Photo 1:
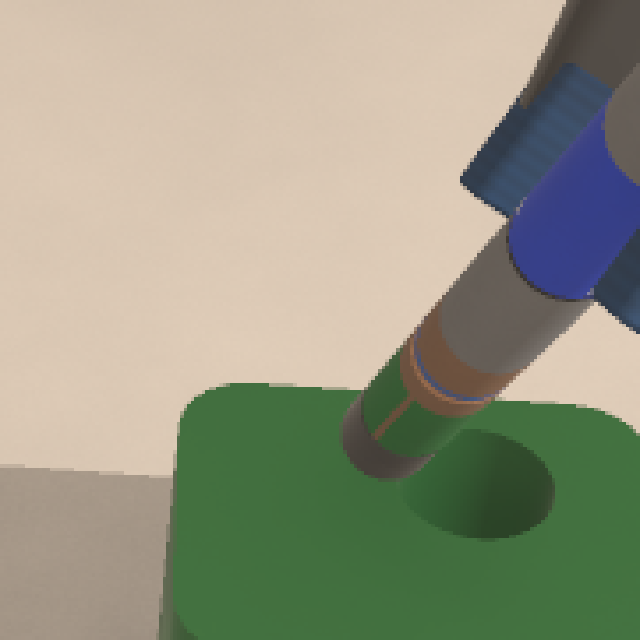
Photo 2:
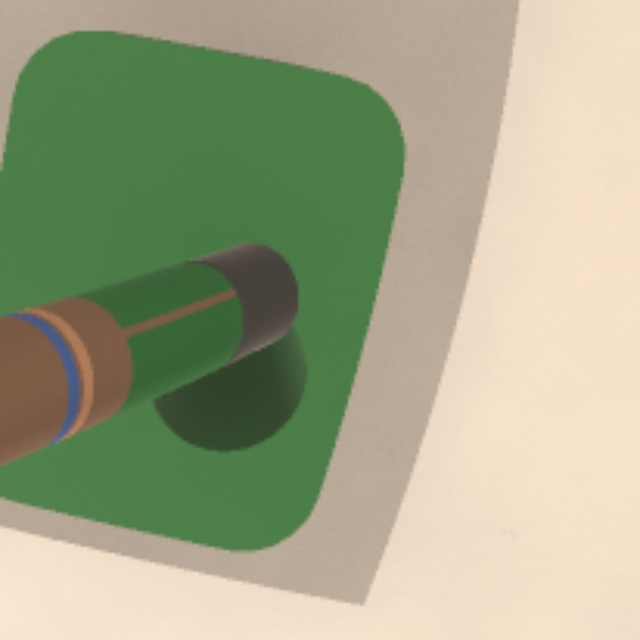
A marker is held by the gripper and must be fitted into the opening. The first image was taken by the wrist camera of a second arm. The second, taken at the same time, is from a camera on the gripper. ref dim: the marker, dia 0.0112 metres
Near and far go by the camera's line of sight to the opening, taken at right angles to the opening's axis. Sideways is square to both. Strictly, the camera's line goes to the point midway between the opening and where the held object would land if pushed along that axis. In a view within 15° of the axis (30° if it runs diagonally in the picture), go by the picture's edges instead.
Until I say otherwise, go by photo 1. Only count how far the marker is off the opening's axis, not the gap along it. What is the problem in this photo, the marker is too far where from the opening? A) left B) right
A
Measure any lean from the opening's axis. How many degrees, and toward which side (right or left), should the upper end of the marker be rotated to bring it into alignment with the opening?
10° to the left
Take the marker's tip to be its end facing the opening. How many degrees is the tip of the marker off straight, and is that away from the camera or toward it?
31°, away from the camera
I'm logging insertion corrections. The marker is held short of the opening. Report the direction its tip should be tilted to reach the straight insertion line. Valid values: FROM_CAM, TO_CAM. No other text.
TO_CAM
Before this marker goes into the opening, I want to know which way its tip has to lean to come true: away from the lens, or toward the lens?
Toward the lens
